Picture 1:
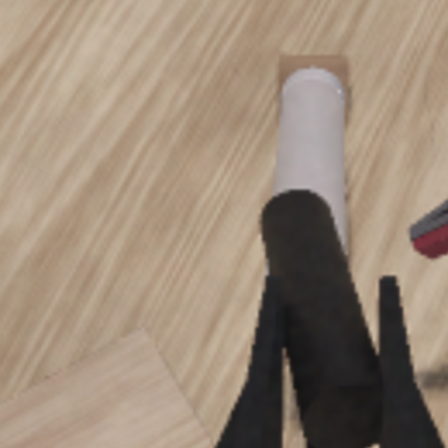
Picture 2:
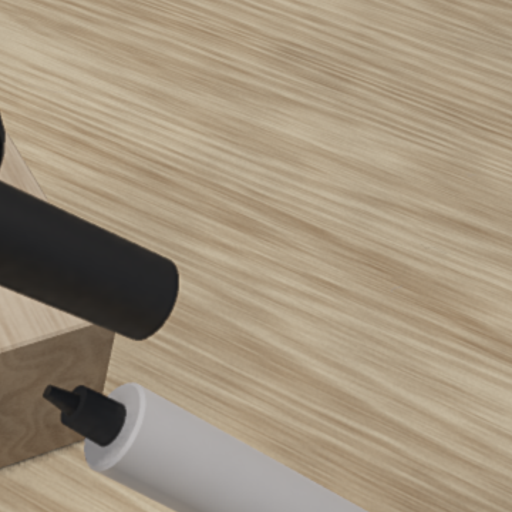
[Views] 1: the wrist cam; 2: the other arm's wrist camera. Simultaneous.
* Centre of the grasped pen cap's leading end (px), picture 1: (295, 219)
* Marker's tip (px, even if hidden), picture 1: (302, 345)
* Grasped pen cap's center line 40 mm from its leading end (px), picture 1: (336, 373)
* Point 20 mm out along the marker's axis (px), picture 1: (300, 420)
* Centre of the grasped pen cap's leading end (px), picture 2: (151, 299)
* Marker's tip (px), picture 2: (47, 391)
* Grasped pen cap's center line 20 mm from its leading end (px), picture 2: (27, 245)
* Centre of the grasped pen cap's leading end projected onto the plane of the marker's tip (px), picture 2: (157, 303)
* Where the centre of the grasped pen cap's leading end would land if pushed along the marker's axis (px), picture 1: (295, 216)
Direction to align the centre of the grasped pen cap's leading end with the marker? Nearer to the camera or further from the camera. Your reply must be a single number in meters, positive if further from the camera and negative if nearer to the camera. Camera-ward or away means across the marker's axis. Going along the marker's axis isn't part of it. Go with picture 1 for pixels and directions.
0.0263
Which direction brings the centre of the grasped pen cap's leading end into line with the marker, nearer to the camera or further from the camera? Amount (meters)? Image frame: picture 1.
Further, 0.0263 m
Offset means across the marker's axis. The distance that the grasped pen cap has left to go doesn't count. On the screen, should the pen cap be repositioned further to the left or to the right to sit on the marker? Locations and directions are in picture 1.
It should be repositioned further to the right.
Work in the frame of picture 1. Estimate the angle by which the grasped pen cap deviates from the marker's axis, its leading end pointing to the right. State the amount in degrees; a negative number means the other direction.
-9
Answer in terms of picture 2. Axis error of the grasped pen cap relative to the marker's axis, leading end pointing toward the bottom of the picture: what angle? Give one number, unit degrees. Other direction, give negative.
-7
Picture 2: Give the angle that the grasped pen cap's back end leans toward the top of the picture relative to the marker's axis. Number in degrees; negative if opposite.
-7
